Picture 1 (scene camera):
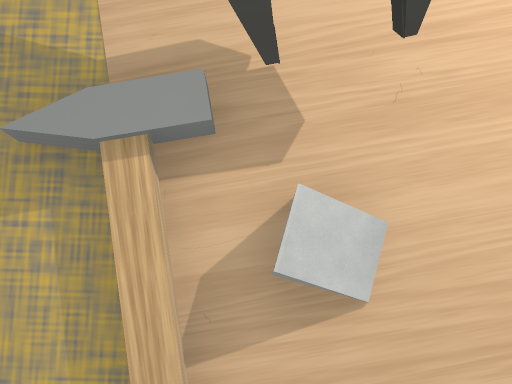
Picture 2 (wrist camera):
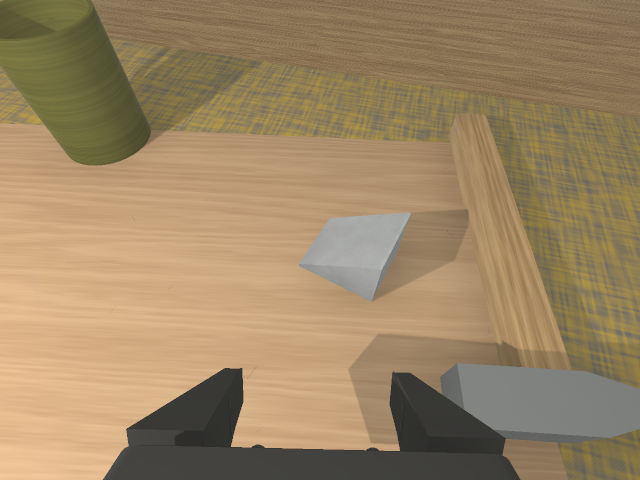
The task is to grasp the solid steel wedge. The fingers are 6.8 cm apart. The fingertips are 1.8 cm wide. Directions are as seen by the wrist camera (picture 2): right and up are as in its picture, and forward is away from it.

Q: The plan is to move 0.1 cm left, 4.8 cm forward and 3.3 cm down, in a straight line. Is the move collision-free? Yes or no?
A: No
